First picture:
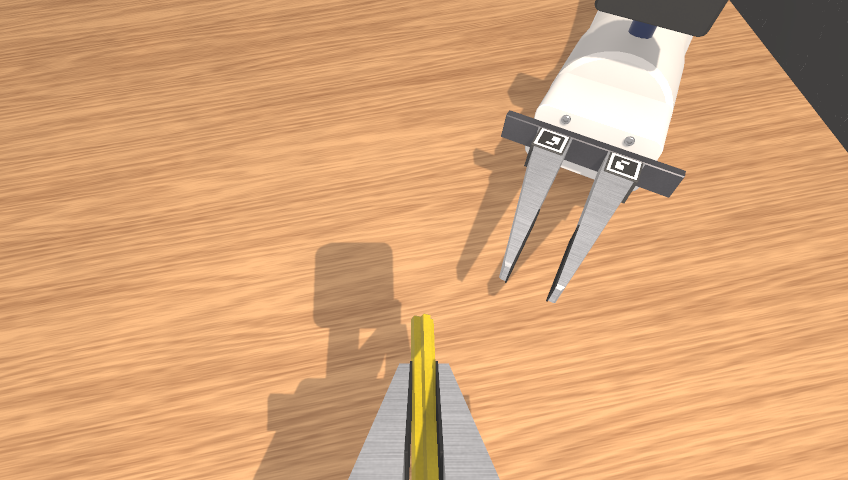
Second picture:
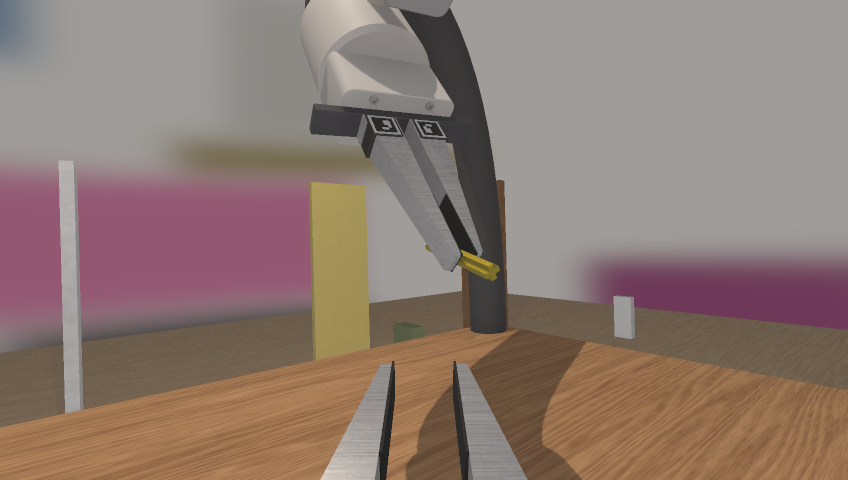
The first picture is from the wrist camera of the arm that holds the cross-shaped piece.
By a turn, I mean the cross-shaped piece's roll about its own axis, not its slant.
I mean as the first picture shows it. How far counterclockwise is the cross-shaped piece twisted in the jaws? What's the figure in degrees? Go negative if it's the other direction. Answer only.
-24.5
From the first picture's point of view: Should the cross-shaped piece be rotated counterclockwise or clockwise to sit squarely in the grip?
counterclockwise
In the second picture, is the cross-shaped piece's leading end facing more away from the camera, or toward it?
toward
